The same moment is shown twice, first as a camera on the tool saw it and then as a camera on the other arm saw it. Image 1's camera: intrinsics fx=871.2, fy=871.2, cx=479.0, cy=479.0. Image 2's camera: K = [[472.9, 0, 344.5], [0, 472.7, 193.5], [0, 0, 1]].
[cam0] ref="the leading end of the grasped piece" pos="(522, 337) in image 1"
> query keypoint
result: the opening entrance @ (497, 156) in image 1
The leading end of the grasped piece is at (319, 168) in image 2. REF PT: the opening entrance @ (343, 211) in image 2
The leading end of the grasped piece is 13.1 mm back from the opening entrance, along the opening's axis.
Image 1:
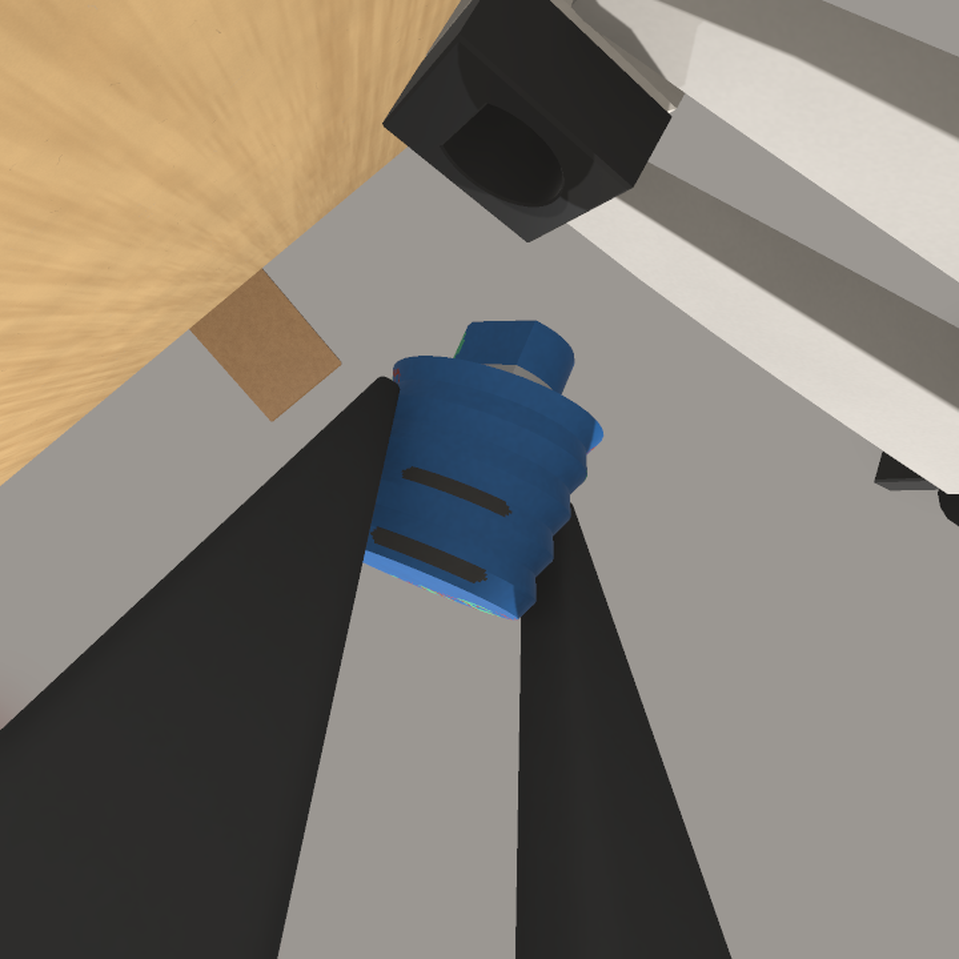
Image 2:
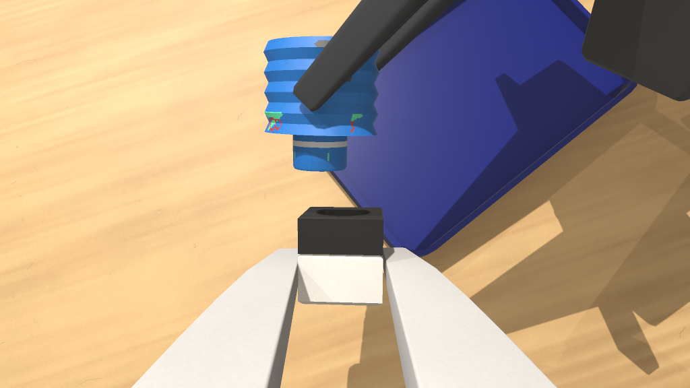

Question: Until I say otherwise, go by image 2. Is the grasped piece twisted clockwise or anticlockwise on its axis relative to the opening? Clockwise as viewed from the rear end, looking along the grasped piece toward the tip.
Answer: clockwise
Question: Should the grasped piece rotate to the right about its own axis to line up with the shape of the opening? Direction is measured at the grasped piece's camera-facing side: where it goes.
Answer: yes
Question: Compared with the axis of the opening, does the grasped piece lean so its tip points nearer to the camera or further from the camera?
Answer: further
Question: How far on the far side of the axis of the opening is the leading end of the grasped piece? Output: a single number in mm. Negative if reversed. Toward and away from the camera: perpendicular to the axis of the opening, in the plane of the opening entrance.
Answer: -14.0
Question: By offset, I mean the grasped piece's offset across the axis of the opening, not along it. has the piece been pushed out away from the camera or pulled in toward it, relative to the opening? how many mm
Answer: pulled in toward the camera, 14.0 mm
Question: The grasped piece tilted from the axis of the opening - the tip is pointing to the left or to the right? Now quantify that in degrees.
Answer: left, 1 degree
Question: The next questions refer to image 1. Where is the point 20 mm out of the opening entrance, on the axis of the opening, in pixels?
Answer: (409, 304)
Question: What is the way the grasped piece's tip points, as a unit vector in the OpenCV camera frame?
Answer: [0.39, -0.90, 0.20]
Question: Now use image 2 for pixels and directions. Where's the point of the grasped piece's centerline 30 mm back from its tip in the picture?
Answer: (321, 45)
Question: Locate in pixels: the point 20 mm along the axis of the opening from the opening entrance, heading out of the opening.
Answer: (343, 141)
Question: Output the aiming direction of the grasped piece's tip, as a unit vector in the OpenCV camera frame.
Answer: [-0.02, 0.98, 0.18]
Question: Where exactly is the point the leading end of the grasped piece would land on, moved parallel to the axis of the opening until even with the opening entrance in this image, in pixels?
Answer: (319, 219)
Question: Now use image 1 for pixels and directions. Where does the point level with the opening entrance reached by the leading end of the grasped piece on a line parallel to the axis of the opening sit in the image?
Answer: (572, 248)
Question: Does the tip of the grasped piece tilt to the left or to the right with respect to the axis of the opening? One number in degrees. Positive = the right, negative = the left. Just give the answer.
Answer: -5
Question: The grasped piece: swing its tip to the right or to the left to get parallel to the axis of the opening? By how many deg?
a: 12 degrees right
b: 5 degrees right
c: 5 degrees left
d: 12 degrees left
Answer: b
